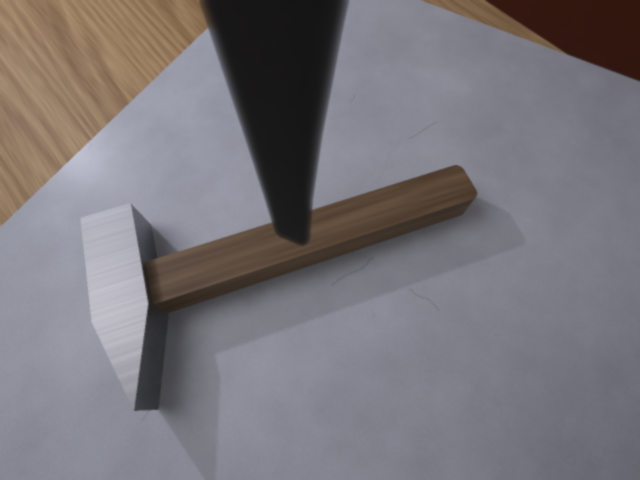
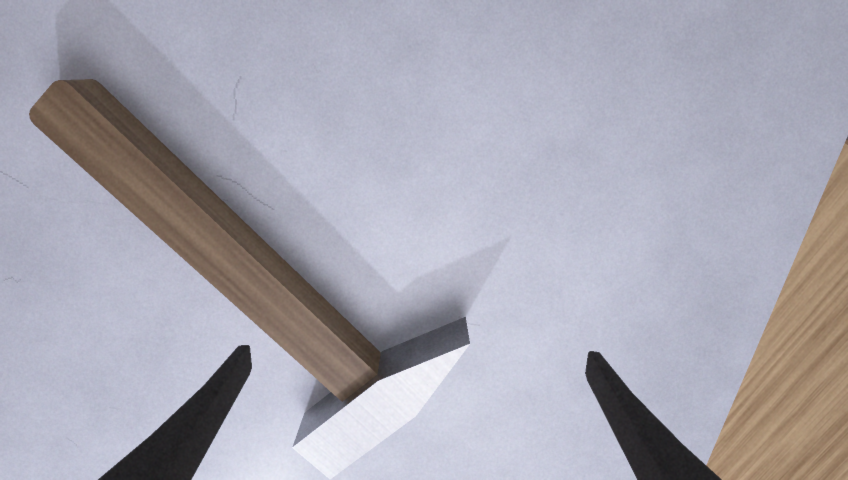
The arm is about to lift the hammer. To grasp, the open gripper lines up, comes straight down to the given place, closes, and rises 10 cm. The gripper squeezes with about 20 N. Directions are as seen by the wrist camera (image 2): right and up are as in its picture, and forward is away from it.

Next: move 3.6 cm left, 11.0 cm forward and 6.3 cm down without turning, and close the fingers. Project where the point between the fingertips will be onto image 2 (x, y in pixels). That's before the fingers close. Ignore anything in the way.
(336, 447)

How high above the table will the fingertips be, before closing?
2.7 cm

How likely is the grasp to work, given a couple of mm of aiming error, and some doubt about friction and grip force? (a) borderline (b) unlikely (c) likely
b

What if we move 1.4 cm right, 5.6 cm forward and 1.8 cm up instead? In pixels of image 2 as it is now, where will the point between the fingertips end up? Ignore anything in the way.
(465, 262)
